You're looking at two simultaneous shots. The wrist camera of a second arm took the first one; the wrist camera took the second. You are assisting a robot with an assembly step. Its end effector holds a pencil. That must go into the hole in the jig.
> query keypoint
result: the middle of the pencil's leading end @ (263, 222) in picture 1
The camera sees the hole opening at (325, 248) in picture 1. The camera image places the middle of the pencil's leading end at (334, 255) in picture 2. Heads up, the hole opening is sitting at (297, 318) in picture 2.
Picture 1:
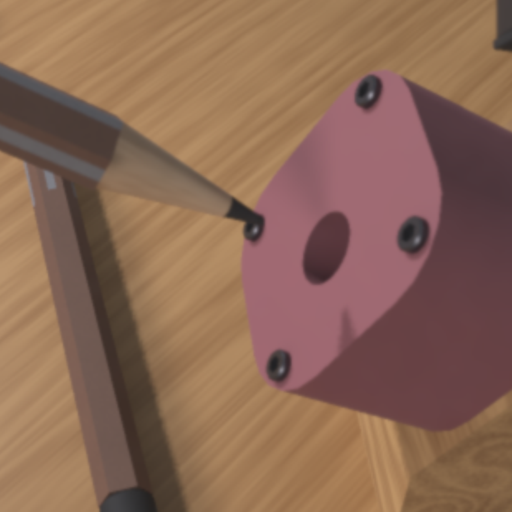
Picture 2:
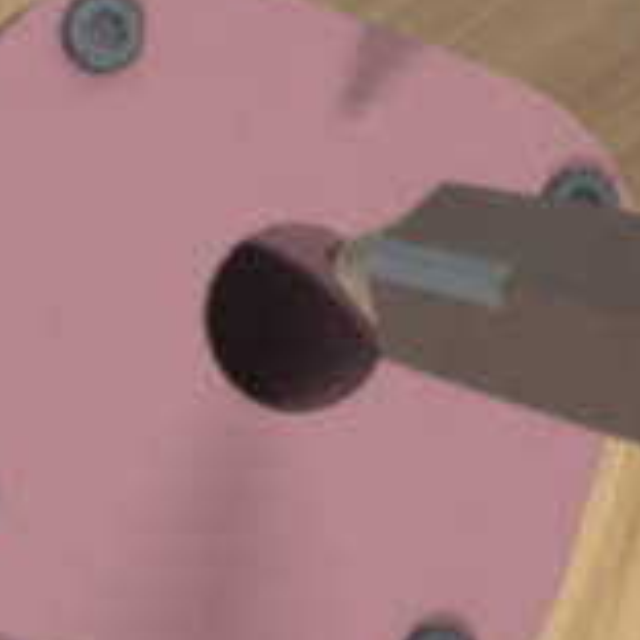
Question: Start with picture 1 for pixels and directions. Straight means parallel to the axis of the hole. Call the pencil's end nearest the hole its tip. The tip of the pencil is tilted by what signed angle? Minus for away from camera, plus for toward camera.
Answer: +7.2°
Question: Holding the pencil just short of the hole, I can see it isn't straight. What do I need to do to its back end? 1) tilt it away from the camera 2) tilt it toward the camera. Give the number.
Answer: 2
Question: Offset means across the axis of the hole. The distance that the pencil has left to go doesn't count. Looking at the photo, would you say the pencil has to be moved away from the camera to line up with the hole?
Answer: Yes
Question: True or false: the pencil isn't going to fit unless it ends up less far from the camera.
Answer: False
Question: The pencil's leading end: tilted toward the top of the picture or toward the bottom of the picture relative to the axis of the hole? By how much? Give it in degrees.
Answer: Down, 3.1 degrees
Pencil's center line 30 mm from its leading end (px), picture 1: (28, 119)
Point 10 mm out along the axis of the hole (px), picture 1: (261, 224)
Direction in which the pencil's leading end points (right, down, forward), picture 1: [0.87, 0.32, 0.37]
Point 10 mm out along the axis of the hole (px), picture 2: (351, 306)
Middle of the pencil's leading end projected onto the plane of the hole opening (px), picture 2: (274, 271)
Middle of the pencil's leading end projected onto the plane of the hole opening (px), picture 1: (337, 249)
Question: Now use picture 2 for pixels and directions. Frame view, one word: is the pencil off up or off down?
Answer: up
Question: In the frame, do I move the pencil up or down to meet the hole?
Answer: down
